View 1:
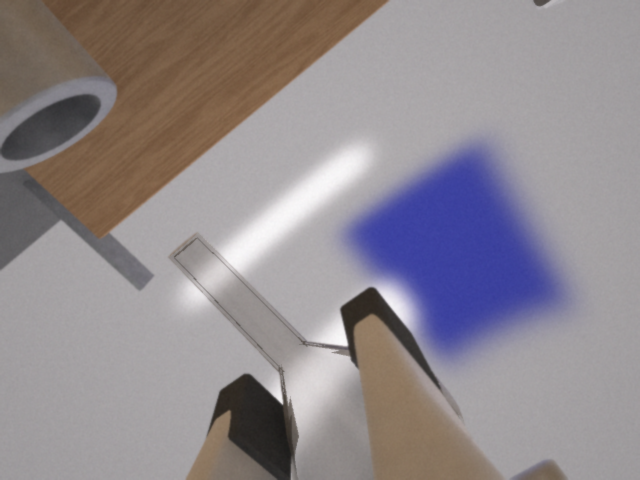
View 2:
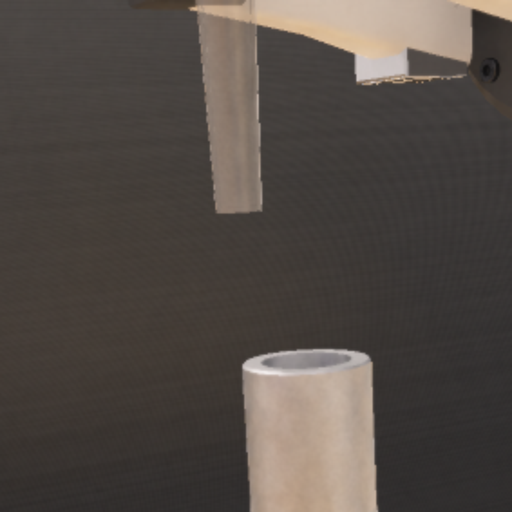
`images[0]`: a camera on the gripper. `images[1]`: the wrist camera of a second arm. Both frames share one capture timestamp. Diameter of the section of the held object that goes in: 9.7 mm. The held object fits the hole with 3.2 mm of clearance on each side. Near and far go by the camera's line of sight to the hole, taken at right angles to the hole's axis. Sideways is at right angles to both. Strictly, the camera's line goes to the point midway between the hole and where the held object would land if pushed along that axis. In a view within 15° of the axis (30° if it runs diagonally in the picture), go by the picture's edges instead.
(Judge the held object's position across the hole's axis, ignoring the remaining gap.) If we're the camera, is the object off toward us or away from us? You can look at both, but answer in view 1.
away from us
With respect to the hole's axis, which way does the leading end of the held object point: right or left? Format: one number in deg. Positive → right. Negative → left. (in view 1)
0.0
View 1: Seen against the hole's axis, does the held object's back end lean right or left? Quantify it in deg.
0.0°
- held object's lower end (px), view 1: [183, 244]
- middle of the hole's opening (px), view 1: [55, 128]
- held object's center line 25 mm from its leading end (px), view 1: [262, 324]
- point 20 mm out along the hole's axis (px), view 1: [151, 224]
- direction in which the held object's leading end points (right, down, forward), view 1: [-0.60, -0.74, -0.29]
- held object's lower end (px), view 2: [238, 211]
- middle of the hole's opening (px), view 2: [306, 360]
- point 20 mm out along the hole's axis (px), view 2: [300, 245]
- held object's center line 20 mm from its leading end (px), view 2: [231, 88]
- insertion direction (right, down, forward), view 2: [0.06, 0.97, 0.24]
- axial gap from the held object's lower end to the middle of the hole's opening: 26.5 mm
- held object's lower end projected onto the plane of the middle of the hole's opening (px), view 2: [248, 366]
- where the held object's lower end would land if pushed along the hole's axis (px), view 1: [79, 138]
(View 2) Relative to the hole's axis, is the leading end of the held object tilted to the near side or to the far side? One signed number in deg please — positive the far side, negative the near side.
0.0
